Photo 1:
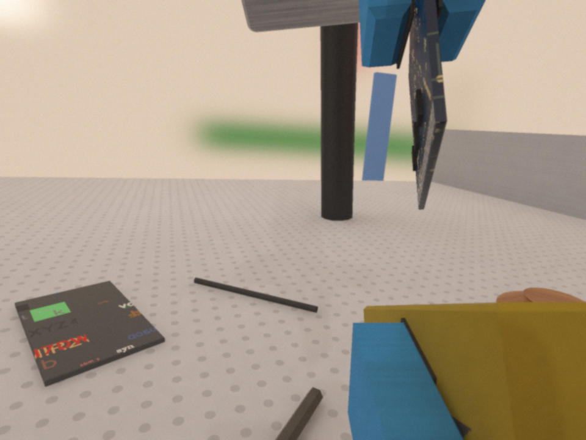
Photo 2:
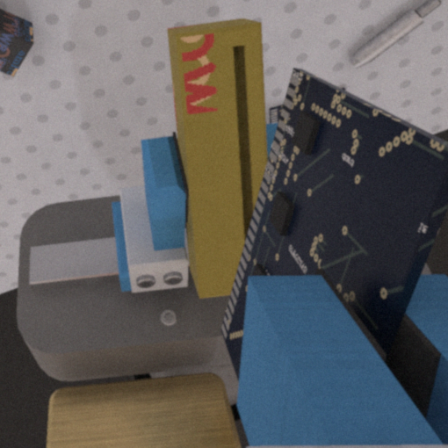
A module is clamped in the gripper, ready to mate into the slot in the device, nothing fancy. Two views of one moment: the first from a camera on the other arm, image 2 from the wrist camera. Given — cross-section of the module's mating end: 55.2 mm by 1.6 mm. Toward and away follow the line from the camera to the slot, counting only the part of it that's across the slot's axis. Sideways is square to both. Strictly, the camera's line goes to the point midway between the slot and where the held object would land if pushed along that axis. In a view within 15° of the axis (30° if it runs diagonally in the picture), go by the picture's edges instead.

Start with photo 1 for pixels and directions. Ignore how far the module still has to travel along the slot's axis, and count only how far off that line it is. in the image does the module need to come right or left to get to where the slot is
right
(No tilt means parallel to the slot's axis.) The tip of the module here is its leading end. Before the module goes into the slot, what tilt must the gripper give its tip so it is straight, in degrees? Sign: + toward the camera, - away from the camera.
+2°
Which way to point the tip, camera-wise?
Toward the camera.
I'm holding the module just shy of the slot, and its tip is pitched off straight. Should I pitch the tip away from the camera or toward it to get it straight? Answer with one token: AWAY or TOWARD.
TOWARD
